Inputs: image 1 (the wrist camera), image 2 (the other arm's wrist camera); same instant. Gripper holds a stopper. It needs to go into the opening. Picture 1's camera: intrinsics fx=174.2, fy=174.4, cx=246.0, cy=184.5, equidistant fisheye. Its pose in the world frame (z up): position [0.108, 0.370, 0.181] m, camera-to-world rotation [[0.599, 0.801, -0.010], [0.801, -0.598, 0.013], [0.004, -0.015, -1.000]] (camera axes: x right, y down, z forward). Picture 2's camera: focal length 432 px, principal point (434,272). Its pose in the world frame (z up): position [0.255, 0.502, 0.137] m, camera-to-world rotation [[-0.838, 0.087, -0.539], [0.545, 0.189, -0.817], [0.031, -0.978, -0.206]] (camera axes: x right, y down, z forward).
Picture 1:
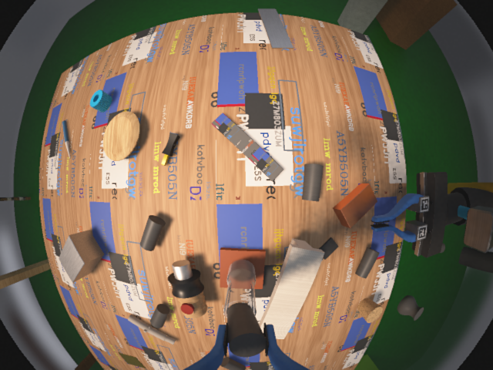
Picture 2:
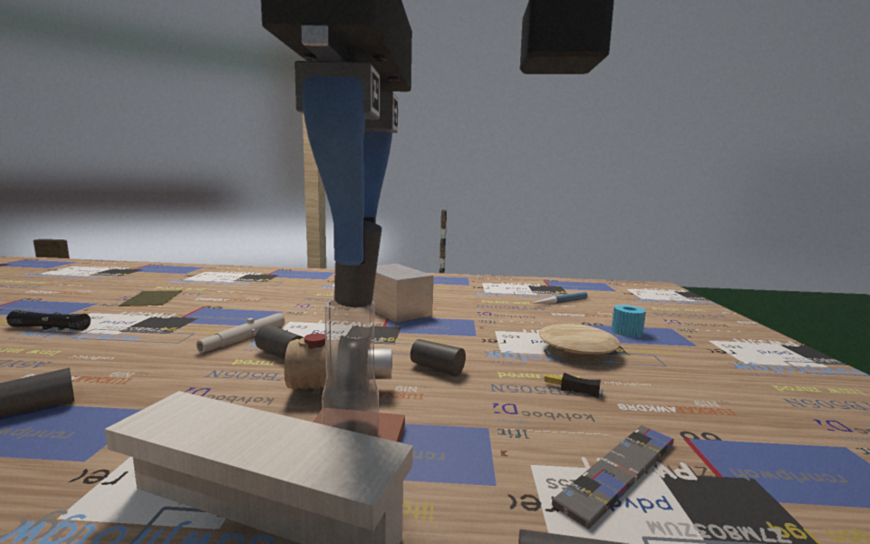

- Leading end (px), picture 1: (239,312)
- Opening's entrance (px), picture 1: (240,312)
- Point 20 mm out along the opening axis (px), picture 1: (239,331)
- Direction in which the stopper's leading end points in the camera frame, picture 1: [-0.15, 0.14, 0.98]
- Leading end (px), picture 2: (353,298)
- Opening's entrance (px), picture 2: (349,302)
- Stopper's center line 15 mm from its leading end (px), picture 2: (355,270)
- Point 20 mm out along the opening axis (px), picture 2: (349,261)
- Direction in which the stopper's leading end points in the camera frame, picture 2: [-0.14, 0.92, 0.36]
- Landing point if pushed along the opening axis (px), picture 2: (353,302)
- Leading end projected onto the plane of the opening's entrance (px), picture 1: (239,311)
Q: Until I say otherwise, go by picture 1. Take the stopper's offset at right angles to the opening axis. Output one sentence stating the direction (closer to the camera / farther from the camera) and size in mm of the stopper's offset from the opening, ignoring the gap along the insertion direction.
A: The stopper is 1.8 mm closer to the camera.
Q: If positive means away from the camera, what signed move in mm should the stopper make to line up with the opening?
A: +1.8 mm
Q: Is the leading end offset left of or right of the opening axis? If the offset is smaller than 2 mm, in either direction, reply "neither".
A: neither
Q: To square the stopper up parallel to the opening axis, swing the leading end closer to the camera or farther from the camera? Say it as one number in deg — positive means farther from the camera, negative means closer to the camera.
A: -7
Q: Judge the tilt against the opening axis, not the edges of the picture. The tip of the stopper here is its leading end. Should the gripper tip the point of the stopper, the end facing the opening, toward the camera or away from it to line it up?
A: Toward the camera
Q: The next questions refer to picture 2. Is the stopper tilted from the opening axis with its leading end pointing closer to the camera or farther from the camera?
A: Farther
